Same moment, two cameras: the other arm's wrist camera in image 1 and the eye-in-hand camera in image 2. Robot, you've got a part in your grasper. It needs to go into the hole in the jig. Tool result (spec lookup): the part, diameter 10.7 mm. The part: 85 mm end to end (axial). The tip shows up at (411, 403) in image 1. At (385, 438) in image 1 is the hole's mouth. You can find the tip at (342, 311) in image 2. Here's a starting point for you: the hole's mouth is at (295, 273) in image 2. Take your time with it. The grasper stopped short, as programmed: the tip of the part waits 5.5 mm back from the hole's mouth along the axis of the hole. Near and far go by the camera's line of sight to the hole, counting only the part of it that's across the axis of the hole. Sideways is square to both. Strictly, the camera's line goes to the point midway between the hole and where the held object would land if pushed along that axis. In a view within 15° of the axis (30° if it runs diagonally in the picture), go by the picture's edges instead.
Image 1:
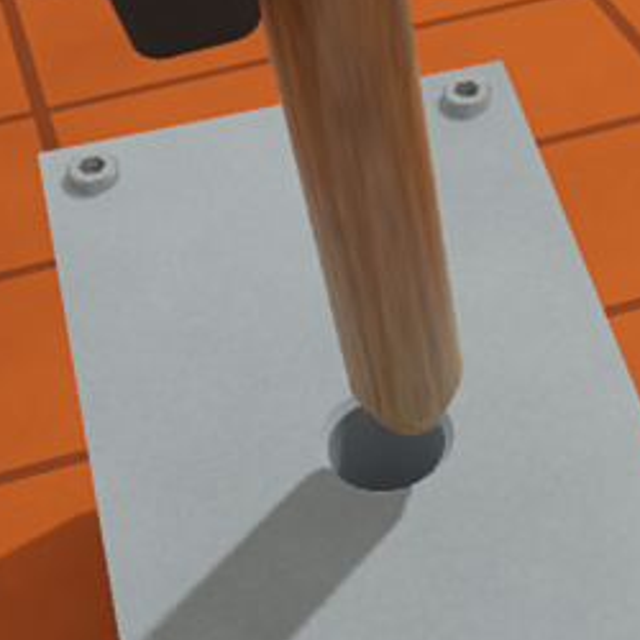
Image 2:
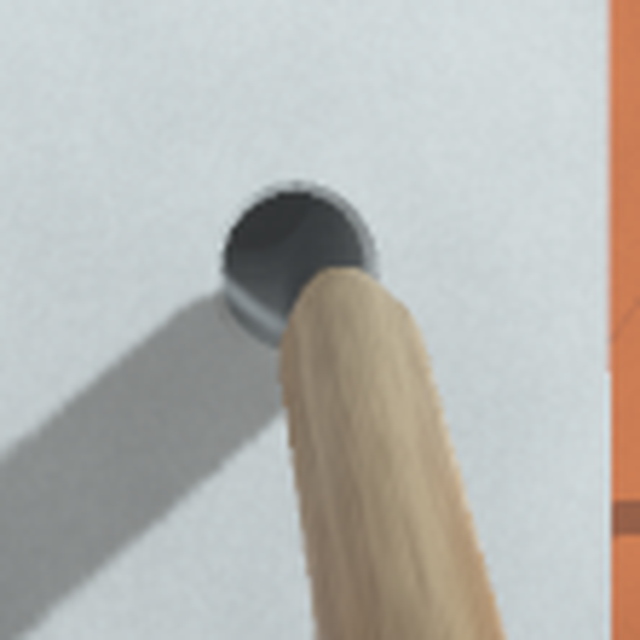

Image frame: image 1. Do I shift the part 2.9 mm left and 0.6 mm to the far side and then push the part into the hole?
No. Tilt the part's tail end 2° right and 11° to the far side, pivoting on its tip. Then make that move, and push it straight in.
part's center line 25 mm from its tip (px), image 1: (384, 265)
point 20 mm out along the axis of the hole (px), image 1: (367, 301)
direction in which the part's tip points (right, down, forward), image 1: [-0.01, 0.55, 0.84]
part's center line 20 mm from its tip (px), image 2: (375, 474)
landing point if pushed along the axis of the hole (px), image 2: (330, 288)
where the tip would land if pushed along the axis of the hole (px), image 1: (415, 439)

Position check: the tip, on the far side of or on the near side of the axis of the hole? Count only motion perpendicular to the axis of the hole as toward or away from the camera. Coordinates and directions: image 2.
far side

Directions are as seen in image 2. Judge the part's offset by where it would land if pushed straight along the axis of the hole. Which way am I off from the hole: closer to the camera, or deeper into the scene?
Deeper into the scene.
